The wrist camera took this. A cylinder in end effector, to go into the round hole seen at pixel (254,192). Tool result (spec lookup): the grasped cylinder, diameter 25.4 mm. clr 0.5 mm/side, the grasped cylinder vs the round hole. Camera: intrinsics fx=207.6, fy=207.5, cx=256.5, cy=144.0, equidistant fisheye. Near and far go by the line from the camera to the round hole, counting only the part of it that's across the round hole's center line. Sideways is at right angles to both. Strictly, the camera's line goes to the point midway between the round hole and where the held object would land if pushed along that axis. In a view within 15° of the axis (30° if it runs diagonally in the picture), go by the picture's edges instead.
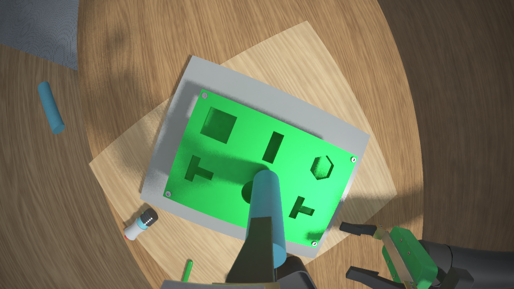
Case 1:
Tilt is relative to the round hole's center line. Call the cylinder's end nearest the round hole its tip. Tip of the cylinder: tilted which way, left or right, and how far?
13° to the right
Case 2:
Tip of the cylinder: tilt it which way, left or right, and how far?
13° to the left
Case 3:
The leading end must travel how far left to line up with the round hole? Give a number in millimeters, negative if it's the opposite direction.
+15.7
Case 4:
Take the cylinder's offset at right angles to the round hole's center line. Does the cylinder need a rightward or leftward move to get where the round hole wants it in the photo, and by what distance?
Leftward, 15.7 mm
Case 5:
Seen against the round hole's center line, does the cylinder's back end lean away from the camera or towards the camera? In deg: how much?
away, 9 degrees
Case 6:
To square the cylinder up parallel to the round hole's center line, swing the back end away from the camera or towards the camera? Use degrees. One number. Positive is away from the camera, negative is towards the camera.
-9
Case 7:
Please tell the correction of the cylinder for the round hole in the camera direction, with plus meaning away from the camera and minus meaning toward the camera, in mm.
+8.6 mm
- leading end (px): (266, 181)
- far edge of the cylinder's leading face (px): (270, 191)
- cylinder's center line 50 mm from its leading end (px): (265, 211)
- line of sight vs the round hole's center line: 18 degrees
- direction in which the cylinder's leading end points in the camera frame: [0.05, -0.30, 0.95]
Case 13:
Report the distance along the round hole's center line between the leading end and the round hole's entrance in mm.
Hard to tell from this far: about 0 to 15 mm. A closer look would help.
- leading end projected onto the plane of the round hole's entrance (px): (265, 179)
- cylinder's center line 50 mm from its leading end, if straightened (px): (275, 197)
